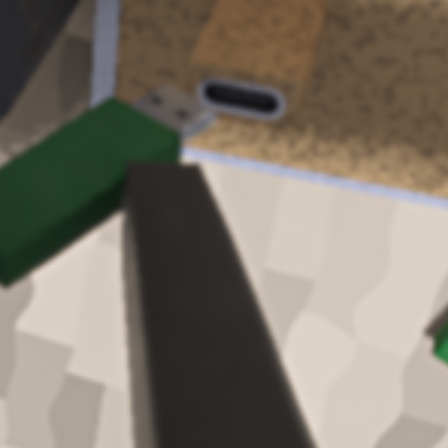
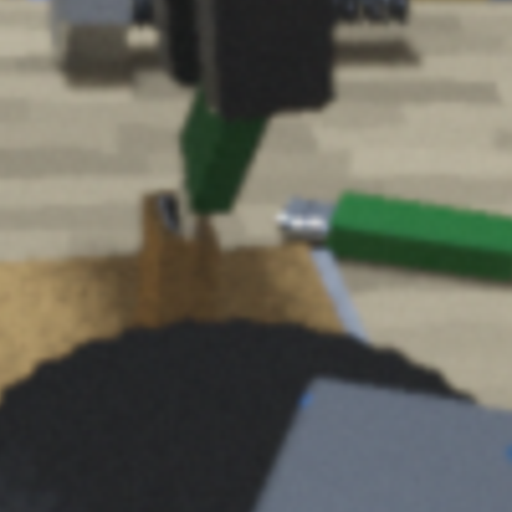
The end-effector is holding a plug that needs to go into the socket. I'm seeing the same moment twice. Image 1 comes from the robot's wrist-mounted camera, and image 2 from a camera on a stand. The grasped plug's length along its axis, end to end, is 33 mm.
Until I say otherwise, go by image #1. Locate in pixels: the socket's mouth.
[241, 98]
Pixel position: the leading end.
[189, 102]
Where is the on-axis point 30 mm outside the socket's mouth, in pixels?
[179, 256]
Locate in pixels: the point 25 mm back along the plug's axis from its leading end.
[27, 211]
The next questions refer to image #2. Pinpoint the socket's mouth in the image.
[180, 213]
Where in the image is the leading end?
[190, 212]
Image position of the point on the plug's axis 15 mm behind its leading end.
[221, 134]
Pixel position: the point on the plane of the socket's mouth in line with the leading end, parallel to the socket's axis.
[188, 235]
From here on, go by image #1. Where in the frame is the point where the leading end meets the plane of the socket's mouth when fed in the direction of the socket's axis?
[195, 89]
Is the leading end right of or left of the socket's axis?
left
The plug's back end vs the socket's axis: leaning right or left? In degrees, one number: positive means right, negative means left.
-25
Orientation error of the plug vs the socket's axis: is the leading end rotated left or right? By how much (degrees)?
right, 25 degrees
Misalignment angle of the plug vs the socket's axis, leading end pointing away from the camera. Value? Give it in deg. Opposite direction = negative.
-13
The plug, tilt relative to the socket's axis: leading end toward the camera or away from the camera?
toward
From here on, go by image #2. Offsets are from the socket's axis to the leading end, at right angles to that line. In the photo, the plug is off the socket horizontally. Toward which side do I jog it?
The left side
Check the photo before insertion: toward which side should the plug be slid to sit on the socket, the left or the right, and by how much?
The left, 1.0 mm
